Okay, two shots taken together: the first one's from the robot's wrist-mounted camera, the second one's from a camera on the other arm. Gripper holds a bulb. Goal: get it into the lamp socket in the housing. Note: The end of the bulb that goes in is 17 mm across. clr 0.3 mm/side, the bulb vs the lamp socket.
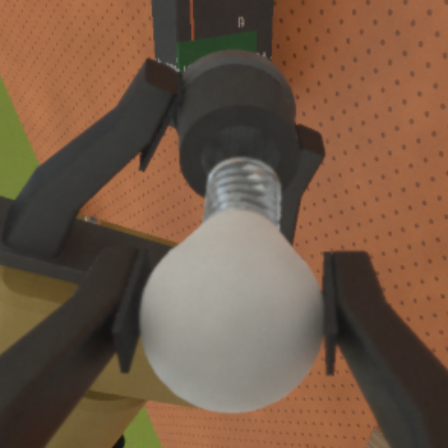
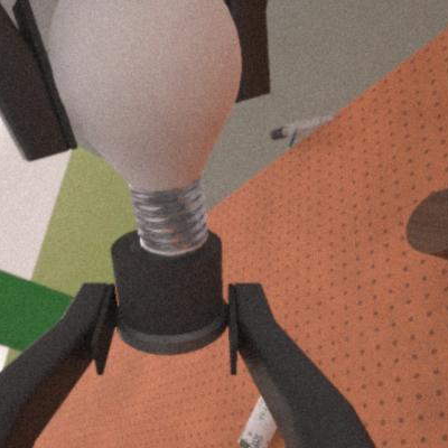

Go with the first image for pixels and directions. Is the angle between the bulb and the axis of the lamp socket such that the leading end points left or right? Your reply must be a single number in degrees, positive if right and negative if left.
8
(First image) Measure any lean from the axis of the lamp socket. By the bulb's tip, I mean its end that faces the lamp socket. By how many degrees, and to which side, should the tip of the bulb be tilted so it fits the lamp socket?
8° to the left
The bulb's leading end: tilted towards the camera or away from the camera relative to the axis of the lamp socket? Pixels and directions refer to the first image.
towards
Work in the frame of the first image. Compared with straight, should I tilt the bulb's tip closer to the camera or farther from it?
Farther from the camera.
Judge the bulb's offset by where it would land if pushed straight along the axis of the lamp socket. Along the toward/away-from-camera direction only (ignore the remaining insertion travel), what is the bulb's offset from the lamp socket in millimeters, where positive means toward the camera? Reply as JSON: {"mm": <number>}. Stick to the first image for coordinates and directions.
{"mm": -4.2}
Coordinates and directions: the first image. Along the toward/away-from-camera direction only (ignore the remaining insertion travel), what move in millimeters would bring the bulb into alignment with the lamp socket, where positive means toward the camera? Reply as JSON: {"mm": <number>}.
{"mm": 4.2}
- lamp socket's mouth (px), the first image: (240, 159)
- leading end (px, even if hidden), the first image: (244, 183)
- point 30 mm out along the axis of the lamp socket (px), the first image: (251, 247)
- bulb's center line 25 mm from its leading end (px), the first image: (237, 267)
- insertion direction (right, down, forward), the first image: [-0.14, -0.71, 0.69]
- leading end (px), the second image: (174, 238)
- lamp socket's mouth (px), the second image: (166, 244)
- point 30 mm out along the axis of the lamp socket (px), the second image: (156, 118)
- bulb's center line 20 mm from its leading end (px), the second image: (161, 158)
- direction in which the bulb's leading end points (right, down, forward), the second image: [0.09, 0.76, 0.65]
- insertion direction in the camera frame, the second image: [0.03, 0.86, 0.51]
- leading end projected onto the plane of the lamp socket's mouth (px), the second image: (175, 250)
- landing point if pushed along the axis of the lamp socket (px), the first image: (243, 174)
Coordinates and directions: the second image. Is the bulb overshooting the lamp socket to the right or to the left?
right
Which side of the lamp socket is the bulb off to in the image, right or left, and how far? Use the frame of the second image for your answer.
Right, 2.1 mm
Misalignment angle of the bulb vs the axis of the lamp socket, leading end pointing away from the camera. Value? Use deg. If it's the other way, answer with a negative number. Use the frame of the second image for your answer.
9
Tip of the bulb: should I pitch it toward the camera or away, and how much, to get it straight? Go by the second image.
Toward, 9°
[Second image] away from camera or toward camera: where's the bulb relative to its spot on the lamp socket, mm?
toward camera, 3.7 mm
